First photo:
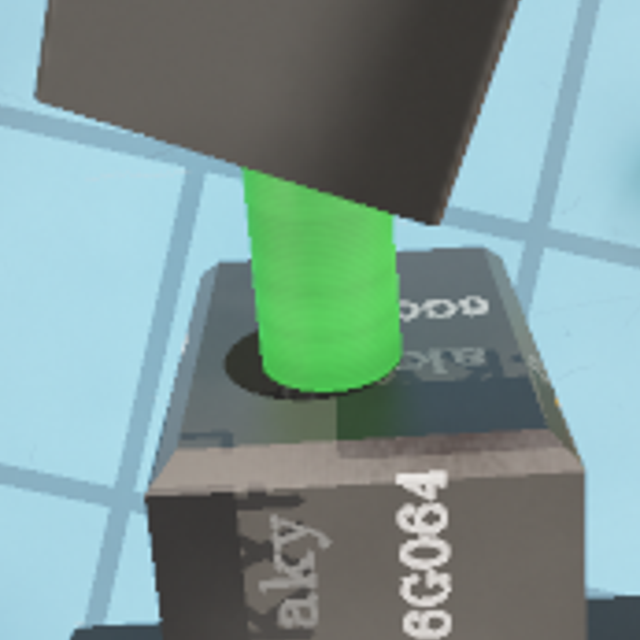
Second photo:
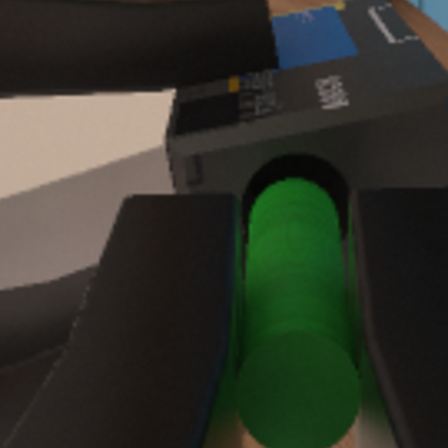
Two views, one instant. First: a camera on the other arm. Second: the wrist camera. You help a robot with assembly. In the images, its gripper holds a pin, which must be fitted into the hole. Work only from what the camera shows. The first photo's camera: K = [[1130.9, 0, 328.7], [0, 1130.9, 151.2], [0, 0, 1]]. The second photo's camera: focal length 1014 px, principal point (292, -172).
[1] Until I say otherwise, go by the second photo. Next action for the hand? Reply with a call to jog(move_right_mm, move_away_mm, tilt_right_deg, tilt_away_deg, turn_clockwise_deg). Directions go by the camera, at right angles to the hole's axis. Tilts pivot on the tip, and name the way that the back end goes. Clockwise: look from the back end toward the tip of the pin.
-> jog(0.6, -1.3, 2, 1, 0)
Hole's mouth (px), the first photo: (312, 355)
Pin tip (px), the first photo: (331, 354)
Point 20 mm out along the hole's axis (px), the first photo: (291, 72)
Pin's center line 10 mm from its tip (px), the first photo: (320, 219)
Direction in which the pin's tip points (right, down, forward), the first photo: [0.08, 0.94, 0.33]
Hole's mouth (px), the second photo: (297, 208)
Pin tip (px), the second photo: (293, 223)
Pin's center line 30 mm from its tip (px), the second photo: (297, 370)
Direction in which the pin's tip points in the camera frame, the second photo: [-0.01, 0.00, 1.00]
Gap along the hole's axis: 0 mm
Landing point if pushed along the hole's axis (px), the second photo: (293, 221)
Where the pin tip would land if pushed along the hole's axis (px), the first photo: (332, 358)
